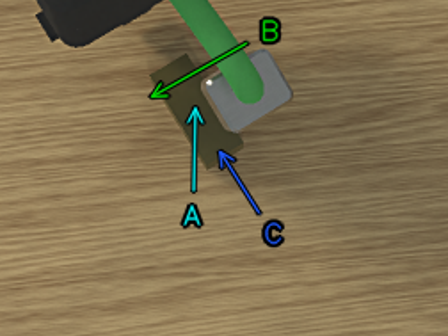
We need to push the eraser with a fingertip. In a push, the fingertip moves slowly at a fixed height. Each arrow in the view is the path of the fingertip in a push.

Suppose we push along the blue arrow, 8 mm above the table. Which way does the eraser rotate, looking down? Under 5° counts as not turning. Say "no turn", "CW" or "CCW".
no turn

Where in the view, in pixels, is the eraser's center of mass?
(196, 111)

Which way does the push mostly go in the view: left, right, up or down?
up

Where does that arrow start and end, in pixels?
From (259, 212) to (220, 151)
